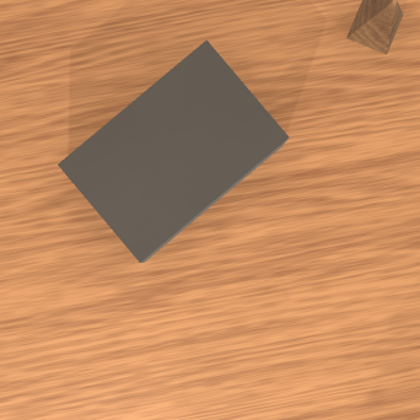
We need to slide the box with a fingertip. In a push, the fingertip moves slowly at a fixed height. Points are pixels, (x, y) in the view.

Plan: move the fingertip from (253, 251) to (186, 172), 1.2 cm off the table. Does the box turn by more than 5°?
No.
